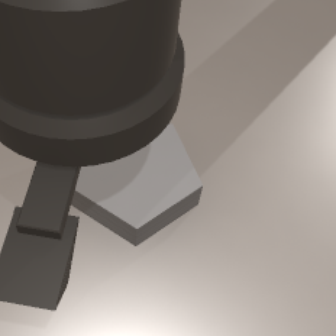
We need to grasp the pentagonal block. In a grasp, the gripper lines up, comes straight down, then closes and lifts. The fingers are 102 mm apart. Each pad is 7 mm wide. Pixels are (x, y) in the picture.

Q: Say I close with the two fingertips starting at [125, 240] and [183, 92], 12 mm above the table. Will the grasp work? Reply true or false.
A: true
